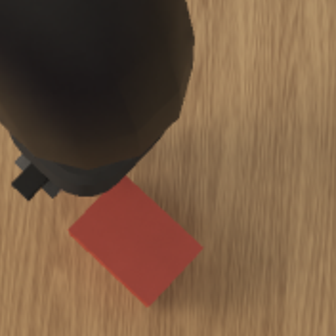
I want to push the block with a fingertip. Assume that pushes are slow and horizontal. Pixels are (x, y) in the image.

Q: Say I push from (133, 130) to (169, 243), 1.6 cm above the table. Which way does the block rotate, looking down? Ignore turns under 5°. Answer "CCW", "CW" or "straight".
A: CW
